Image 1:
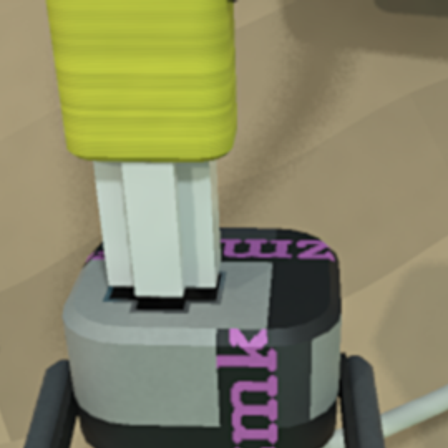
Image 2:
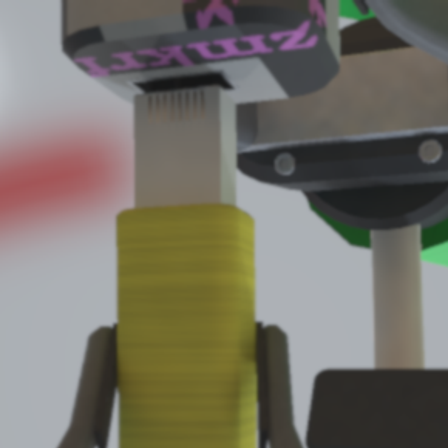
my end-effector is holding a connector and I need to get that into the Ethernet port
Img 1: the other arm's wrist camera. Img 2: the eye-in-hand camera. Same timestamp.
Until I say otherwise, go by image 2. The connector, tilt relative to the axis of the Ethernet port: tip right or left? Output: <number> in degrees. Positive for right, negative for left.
0
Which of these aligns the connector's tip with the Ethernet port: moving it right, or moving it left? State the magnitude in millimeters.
left, 0.1 mm
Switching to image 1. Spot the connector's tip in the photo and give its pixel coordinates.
x=166, y=274
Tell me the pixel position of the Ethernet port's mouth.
x=166, y=286
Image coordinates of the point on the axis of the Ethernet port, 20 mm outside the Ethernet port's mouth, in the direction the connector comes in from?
x=152, y=107
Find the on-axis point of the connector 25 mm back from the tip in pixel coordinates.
x=146, y=38
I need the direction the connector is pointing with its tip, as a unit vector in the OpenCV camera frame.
[0.00, 0.83, 0.56]
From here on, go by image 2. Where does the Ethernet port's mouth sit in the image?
x=184, y=85
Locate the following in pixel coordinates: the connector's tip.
x=185, y=97
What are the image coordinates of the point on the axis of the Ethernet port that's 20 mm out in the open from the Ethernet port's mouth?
x=186, y=240
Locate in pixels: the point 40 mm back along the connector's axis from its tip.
x=188, y=406
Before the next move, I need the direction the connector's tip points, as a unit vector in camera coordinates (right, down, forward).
[-0.01, -1.00, -0.01]
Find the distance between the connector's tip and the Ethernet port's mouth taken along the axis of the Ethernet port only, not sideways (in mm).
1.5 mm
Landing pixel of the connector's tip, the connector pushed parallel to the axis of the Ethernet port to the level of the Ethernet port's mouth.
x=185, y=85
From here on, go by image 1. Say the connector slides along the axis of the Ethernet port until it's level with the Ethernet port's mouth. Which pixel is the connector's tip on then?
x=167, y=286
